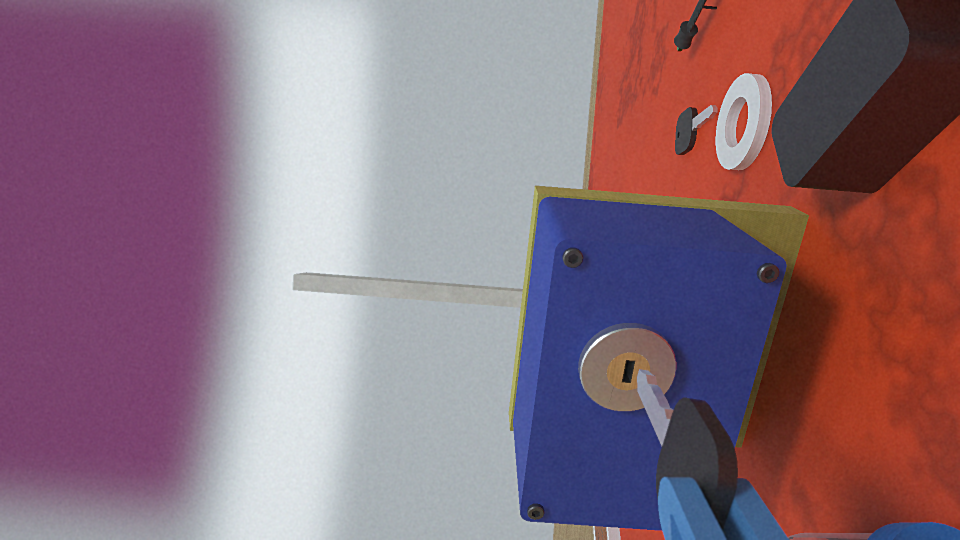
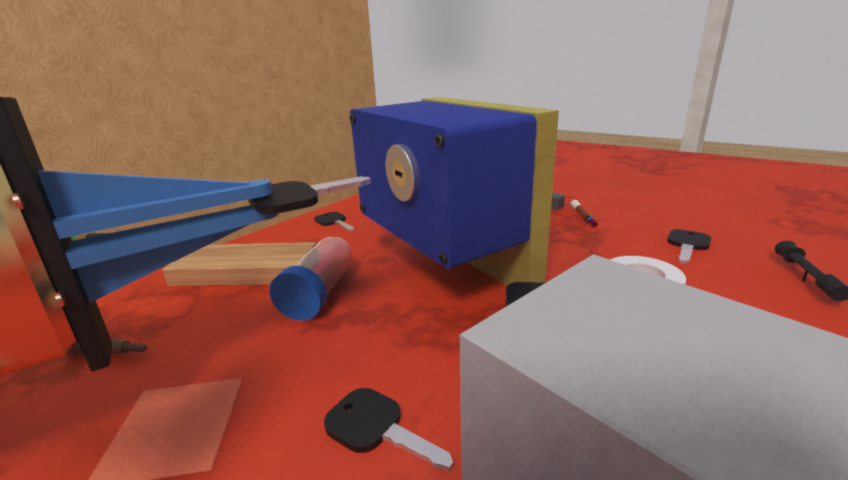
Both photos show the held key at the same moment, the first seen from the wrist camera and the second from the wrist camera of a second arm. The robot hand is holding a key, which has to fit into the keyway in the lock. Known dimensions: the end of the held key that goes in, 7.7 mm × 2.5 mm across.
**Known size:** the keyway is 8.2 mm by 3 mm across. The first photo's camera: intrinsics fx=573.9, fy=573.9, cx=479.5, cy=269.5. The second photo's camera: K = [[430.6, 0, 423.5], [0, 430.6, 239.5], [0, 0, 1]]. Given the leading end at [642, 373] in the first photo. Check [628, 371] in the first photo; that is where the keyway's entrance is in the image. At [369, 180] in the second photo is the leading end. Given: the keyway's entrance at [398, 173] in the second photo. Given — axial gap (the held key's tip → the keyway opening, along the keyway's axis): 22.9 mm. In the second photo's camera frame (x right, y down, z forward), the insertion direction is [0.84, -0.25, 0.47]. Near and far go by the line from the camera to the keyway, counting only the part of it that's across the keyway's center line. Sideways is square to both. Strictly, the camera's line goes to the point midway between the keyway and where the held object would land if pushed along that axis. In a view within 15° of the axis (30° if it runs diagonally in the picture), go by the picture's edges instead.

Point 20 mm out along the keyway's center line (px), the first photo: [645, 408]
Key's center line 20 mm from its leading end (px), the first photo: [662, 414]
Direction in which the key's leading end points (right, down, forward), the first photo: [0.03, -0.32, 0.95]
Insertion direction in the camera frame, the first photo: [0.01, -0.35, 0.94]
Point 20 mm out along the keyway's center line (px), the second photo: [364, 180]
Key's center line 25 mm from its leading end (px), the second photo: [319, 189]
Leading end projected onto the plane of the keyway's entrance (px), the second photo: [410, 171]
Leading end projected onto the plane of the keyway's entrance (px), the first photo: [623, 334]
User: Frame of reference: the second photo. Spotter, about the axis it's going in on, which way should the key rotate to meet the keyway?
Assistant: Counterclockwise
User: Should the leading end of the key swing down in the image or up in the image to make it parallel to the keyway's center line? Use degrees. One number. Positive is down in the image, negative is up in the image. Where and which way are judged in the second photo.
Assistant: -1
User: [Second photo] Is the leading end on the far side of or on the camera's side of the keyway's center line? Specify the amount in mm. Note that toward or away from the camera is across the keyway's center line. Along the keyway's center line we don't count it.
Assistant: 13 mm to the camera's side
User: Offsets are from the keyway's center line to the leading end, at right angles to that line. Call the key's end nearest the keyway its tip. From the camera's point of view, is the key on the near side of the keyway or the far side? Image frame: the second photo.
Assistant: The near side.
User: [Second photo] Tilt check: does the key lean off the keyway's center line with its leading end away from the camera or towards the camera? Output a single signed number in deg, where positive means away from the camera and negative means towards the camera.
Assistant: 2
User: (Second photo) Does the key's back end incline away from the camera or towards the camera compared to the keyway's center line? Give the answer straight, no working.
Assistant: Towards
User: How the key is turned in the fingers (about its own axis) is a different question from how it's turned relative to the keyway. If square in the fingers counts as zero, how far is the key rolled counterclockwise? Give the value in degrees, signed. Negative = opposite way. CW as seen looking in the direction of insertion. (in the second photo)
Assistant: -9
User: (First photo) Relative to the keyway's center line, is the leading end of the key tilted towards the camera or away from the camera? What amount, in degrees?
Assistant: 3 degrees away
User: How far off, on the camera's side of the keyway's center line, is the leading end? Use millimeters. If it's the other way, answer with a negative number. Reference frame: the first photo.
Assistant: 13
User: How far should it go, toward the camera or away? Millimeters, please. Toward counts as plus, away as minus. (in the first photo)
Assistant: -13 mm
